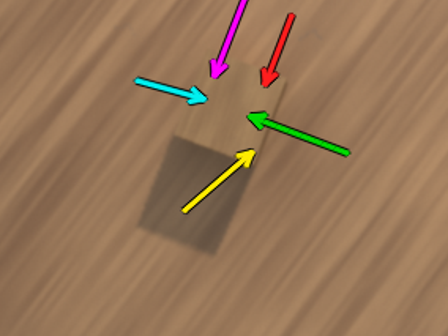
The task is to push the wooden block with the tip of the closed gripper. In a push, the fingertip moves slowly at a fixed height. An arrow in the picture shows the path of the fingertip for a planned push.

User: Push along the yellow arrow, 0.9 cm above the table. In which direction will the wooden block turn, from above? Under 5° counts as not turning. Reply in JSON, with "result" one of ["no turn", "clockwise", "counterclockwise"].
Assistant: {"result": "counterclockwise"}
